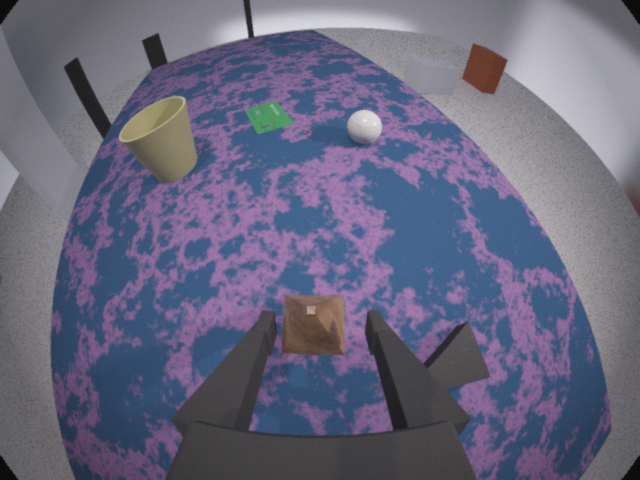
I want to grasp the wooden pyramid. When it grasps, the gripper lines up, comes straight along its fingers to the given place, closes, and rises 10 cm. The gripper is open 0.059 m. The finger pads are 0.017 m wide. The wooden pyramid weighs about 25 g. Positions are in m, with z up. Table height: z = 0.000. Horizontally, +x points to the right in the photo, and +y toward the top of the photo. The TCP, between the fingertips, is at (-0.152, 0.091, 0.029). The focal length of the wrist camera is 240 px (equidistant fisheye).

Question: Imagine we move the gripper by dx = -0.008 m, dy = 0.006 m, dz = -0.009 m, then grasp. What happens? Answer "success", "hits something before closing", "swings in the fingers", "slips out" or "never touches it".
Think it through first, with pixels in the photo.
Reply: Open fingertips: (267, 316) and (351, 317)
Their height above the table: 0.020 m
Way in: clear.
The fingers overlap it by 0.020 m from their tips.
Width at the pads: 0.035 m
Once gripped, the pads press on it about 25° from head-on.
Weight: about 25 g
Center of mass: (313, 321)
The pads can hold that.
Answer: success
